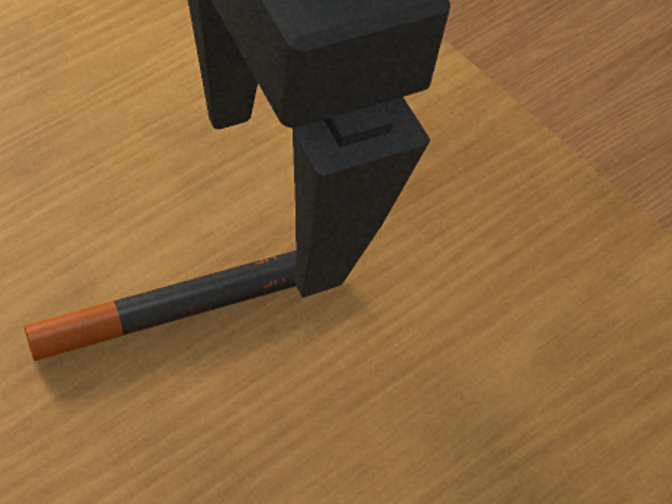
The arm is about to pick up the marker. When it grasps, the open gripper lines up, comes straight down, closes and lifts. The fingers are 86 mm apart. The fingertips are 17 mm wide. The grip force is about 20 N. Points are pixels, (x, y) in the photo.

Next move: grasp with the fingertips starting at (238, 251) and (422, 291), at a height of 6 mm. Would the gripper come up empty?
Yes.
